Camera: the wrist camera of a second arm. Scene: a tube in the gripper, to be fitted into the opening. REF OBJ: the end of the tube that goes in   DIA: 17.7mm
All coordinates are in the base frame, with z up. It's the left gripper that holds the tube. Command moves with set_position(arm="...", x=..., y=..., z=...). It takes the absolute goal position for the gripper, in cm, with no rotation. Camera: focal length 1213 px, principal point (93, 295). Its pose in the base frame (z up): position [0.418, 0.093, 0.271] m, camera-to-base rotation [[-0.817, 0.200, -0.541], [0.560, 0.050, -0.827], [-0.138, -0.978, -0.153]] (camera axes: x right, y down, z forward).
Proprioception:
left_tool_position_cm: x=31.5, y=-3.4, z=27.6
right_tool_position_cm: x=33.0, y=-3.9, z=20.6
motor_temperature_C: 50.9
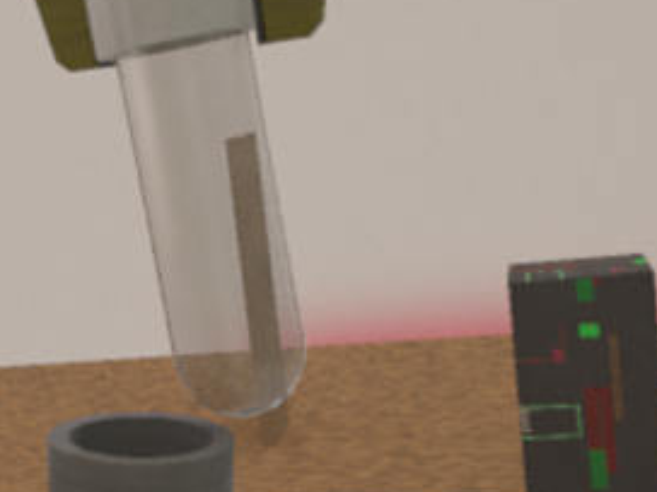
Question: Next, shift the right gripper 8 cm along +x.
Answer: set_position(arm="right", x=41.0, y=-3.9, z=20.6)
